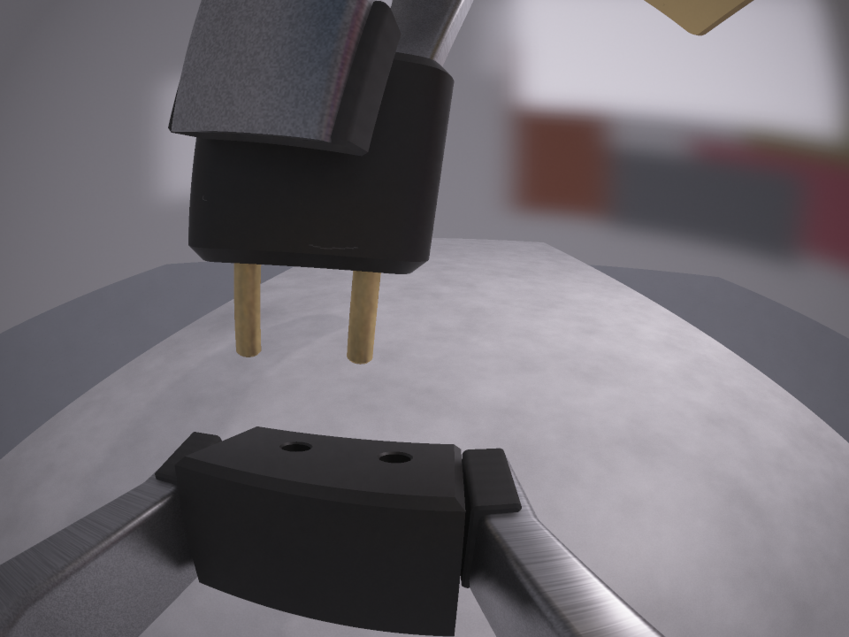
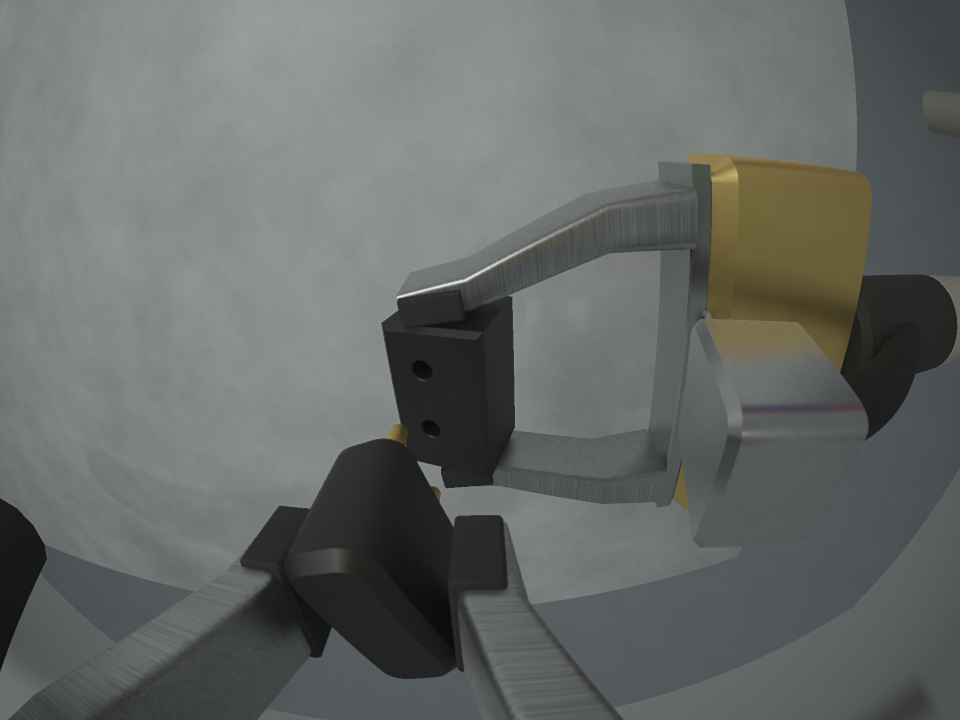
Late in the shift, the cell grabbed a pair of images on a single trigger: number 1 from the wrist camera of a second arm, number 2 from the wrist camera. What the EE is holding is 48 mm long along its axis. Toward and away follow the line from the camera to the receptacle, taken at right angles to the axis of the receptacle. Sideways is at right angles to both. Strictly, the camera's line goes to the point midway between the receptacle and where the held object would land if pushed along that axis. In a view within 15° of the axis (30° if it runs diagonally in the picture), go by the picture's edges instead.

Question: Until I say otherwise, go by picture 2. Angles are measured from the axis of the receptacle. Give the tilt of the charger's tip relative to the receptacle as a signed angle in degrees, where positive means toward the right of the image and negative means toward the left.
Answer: -11°
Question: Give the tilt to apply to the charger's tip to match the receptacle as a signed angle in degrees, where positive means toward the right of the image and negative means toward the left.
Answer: +11°
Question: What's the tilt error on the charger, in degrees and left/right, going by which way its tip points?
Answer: 11° left
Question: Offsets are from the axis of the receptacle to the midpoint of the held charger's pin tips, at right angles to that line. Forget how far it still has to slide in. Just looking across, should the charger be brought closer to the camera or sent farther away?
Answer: closer
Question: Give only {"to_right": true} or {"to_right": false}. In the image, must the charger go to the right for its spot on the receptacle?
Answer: {"to_right": false}
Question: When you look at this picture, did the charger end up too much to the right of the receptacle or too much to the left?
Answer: right
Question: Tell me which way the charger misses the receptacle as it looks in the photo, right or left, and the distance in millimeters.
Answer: Right, 7.4 millimeters
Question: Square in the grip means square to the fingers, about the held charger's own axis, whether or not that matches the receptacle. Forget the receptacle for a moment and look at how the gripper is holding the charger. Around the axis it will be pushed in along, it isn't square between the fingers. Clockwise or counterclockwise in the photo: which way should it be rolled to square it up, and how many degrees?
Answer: clockwise, 19 degrees
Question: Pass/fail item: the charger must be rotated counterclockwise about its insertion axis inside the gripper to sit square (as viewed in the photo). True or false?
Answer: False
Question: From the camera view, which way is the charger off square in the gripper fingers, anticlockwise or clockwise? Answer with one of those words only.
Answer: anticlockwise
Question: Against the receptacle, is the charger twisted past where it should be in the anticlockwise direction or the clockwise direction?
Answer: anticlockwise
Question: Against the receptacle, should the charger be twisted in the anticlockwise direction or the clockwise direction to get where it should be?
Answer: clockwise
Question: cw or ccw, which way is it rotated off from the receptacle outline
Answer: ccw
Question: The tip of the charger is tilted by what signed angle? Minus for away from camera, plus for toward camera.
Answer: -18°
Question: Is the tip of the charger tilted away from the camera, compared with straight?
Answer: Yes
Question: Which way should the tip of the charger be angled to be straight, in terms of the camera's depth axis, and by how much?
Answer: Toward the camera, 18°
